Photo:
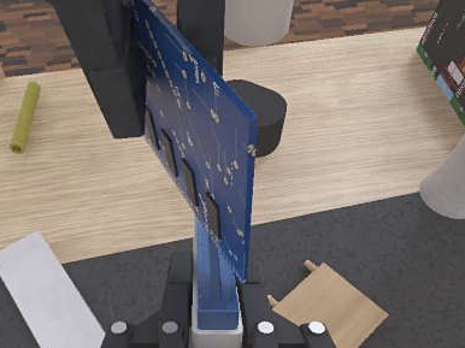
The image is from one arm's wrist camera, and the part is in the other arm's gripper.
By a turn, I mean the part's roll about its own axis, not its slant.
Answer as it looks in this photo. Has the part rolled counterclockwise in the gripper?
Yes

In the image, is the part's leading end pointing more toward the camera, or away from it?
Away

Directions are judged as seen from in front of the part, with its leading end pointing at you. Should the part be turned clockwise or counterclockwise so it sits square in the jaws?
Counterclockwise

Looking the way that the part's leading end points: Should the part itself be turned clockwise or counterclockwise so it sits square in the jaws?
Clockwise
